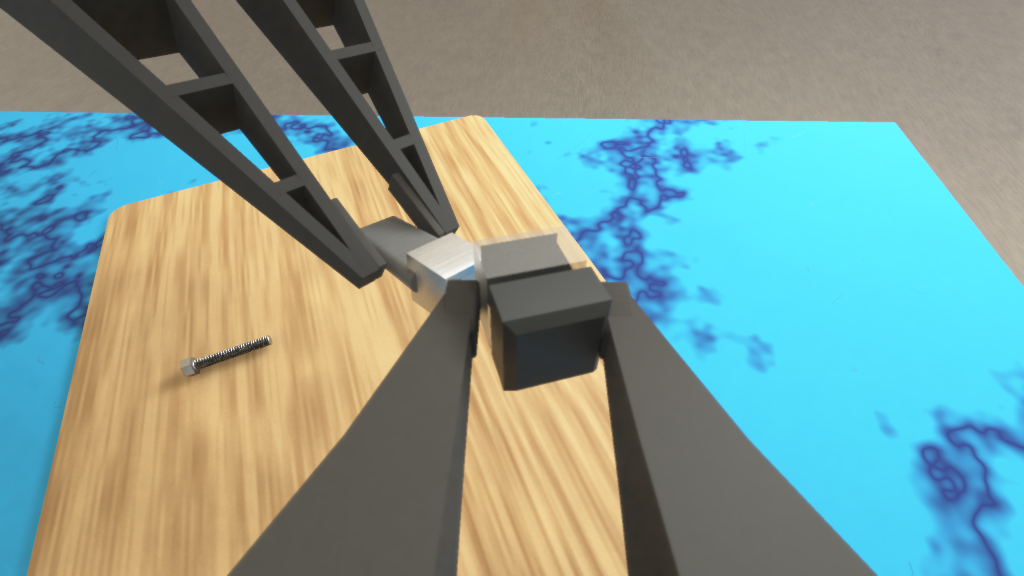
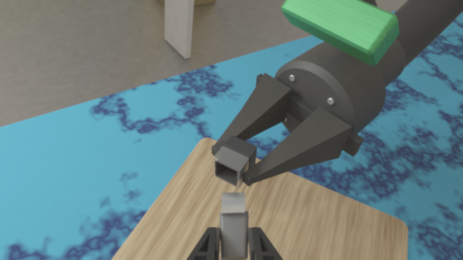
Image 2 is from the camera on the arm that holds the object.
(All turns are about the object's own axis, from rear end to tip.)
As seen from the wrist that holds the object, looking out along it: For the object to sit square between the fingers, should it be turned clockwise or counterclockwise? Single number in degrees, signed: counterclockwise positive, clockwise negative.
-4
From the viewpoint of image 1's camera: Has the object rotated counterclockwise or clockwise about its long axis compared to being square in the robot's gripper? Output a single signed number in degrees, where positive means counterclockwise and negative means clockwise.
-4
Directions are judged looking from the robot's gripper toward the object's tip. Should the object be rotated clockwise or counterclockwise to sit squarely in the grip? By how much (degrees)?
clockwise, 4°
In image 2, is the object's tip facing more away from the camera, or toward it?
away
